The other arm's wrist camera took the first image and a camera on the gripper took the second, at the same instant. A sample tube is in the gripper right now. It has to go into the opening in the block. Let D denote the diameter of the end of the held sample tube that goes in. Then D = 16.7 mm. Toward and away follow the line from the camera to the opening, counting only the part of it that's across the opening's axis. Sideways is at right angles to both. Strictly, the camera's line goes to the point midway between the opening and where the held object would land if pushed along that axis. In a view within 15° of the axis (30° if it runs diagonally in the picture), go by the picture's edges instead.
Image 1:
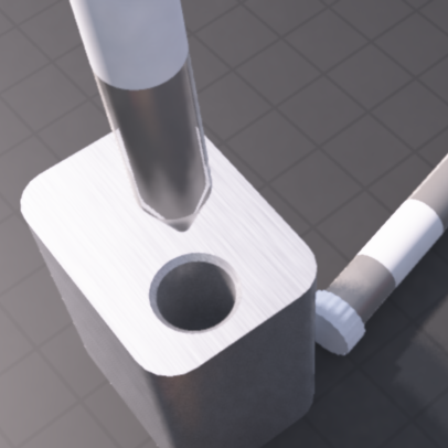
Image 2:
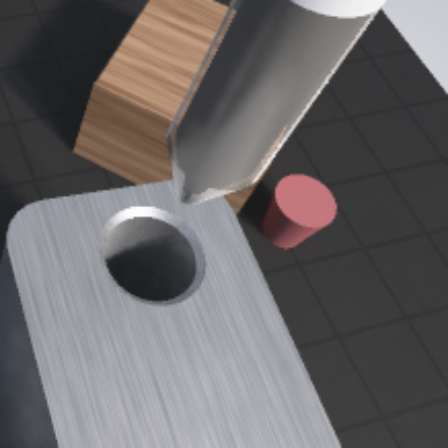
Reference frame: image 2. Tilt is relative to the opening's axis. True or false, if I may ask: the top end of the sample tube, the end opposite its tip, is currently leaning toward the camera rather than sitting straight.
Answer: False

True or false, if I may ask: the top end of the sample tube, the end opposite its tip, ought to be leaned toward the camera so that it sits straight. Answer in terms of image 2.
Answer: True

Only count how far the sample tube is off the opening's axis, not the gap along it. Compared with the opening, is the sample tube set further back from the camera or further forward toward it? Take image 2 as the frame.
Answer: Further forward

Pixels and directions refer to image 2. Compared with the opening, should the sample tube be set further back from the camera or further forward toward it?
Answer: Further back
